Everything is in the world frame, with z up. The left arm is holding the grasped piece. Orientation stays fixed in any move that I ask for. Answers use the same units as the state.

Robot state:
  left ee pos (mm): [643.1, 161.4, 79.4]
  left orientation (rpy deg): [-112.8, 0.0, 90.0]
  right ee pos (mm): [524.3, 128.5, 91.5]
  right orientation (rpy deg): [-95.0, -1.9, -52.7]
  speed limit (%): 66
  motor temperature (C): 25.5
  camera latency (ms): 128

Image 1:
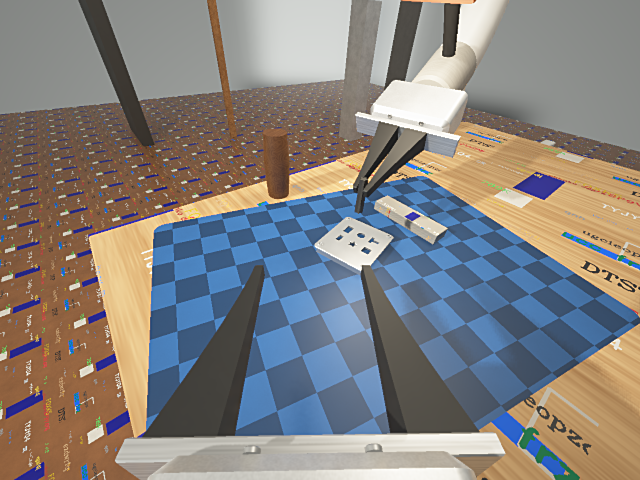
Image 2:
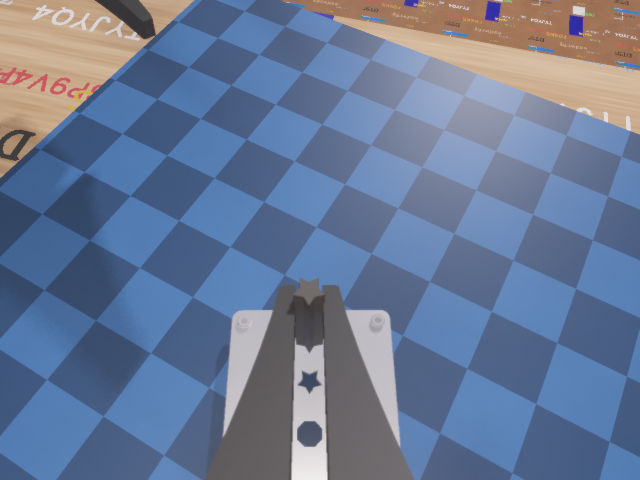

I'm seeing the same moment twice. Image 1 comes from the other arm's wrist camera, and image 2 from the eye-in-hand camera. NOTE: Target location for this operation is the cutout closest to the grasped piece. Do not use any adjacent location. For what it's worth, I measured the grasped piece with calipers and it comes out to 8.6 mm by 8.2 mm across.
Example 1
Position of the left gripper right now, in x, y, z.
[643.1, 161.4, 79.4]
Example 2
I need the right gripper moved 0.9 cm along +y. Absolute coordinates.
[524.3, 137.5, 91.5]
